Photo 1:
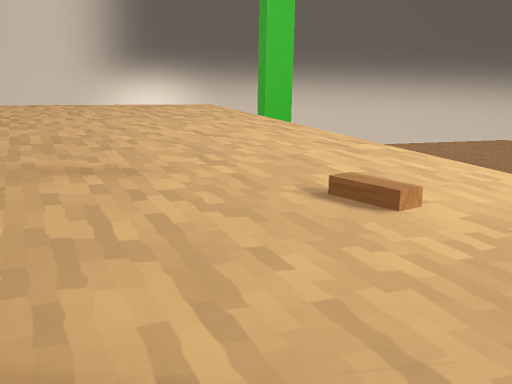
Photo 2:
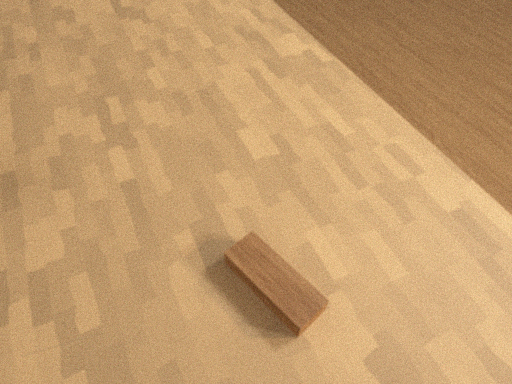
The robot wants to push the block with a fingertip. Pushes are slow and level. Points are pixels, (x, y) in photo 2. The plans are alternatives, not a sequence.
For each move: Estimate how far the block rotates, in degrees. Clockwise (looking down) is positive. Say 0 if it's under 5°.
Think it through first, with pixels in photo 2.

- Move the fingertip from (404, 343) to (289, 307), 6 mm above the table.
Center of mass: (273, 280)
Looking along the push, its line passes 12 mm left of the center of mass.
Pushing on the left turns it clockwise.
Answer: 15

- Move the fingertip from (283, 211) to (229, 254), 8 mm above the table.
Center of mass: (273, 280)
Looking along the push, its line passes 30 mm right of the center of mass.
Pushing on the right turns it counterclockwise.
Answer: -39

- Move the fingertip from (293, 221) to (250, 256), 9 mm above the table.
Center of mass: (273, 280)
Looking along the push, its line passes 20 mm right of the center of mass.
Pushing on the right turns it counterclockwise.
Answer: -31

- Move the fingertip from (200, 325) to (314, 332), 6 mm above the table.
Center of mass: (273, 280)
Looking along the push, its line passes 28 mm right of the center of mass.
Pushing on the right turns it counterclockwise.
Answer: -21
